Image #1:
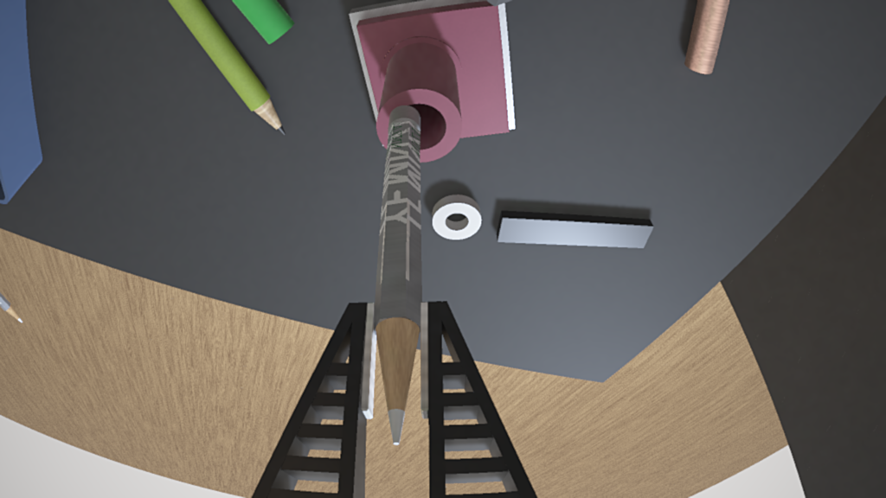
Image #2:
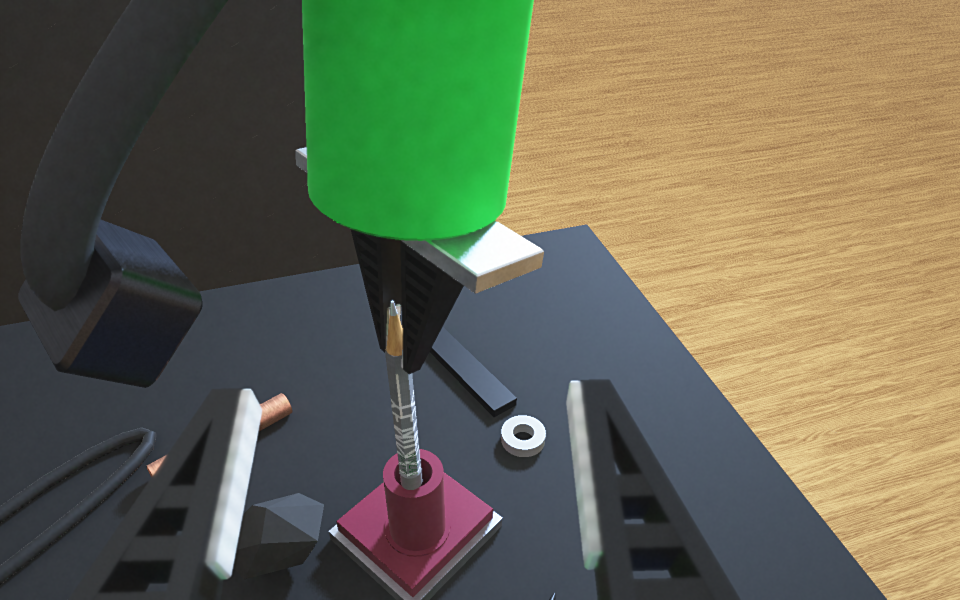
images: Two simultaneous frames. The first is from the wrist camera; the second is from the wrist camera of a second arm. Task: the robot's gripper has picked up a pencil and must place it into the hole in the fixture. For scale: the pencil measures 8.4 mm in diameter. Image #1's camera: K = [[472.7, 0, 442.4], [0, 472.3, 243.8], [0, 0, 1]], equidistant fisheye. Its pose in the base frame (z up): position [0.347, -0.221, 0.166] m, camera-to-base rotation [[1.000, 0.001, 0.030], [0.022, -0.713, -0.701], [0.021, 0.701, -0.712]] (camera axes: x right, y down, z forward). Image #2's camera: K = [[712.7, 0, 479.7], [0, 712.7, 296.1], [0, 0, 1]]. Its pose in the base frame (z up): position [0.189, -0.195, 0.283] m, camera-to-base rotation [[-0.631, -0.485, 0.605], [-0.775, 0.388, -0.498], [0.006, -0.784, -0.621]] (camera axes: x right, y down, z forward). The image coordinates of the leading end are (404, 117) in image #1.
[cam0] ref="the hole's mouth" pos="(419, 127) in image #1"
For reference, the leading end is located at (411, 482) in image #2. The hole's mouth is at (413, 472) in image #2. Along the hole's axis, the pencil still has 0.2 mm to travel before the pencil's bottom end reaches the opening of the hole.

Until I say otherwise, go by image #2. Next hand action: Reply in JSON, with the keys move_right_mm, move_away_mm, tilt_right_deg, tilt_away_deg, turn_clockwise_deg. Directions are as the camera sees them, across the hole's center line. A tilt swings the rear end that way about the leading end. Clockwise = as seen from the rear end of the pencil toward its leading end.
{"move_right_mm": 0.9, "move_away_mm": 5.2, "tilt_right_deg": 1, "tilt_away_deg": -1, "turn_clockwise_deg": 0}
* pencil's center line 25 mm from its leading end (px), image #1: (402, 169)
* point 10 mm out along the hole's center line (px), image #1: (418, 146)
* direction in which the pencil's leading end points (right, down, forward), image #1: [-0.04, -0.70, 0.71]
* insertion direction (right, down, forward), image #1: [-0.02, -0.70, 0.71]
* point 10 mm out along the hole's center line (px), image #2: (411, 456)
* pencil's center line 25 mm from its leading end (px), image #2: (407, 440)
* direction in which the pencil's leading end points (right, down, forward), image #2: [0.01, 0.79, 0.61]
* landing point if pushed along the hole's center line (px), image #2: (411, 483)
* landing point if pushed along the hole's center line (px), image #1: (404, 116)

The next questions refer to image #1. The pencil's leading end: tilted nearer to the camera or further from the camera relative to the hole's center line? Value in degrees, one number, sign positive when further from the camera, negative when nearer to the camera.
0
